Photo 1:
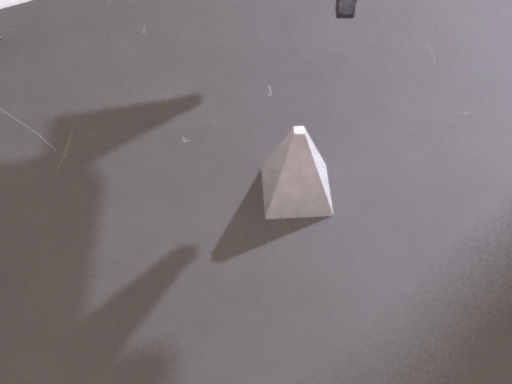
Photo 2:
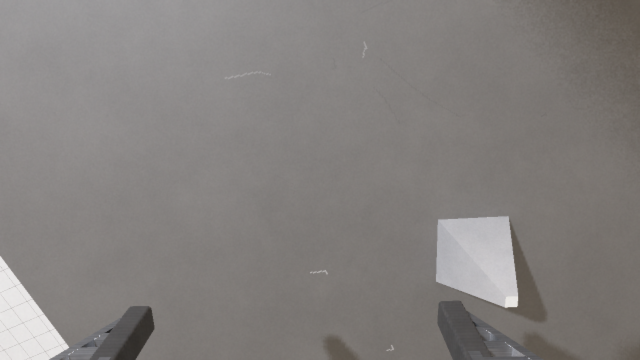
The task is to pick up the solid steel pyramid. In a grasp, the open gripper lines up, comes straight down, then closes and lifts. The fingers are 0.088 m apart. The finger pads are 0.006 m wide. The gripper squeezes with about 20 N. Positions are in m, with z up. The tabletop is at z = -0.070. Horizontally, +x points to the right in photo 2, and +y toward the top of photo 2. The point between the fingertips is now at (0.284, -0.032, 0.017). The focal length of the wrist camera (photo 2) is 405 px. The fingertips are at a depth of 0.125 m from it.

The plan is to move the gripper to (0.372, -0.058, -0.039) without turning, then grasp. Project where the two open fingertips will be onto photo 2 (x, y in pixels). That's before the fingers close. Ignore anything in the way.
(399, 291) and (591, 287)

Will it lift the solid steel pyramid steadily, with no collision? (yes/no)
yes
